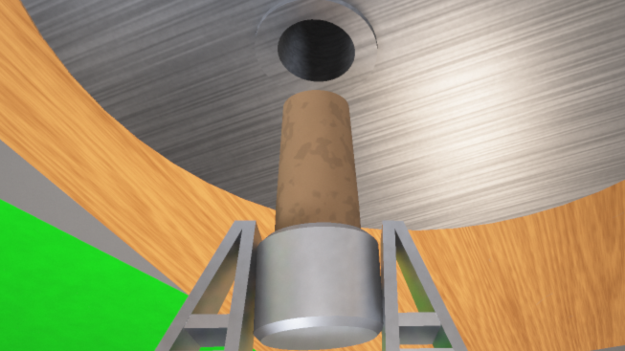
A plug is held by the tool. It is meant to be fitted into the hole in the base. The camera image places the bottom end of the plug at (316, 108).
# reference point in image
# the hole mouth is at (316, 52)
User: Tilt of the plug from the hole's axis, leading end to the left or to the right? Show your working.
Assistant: Leading end at (316, 108)
30 mm back along its center line: (318, 285)
If it were straight, that would be at (303, 263)
The difference has a component of 17.6 px to the right
At about 7.36 px/mm, that's 17.6 / 7.36 = 2.4 mm
Its back end leans asin(2.4 / 30) = 5° that way, so its leading end points to the left
Answer: left

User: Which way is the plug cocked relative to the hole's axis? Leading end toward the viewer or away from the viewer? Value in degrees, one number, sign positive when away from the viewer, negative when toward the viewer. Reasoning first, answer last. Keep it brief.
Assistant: If it were straight, the plug would be seen about 43° from end-on
It's seen about 57° from end-on
Its back end leans 57 - 43 = 14° away from the viewer, so its leading end points toward the viewer
Answer: -14

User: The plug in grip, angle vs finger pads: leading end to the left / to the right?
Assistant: left

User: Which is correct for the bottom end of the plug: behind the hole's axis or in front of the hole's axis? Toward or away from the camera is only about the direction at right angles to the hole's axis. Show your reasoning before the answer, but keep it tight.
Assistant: Leading end at (316, 108), hole at (316, 52)
Gap along the axis ≈ 9.0 mm
Pushed straight in, it lands at (319, 75)
Its miss has a component of 22.6 px away from the viewer
Scale that way ≈ 4.48 px/mm
Offset = 22.6 / 4.48 = 5.0 mm
Answer: behind

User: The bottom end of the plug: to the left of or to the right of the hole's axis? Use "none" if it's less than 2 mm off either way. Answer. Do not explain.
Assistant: none

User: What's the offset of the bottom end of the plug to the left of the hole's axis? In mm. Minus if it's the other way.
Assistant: -0.8

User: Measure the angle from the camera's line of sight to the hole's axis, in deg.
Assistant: 37 degrees

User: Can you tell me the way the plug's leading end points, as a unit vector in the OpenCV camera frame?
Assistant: [-0.07, -0.86, 0.50]

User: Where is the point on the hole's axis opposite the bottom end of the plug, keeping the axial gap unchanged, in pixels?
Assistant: (313, 85)
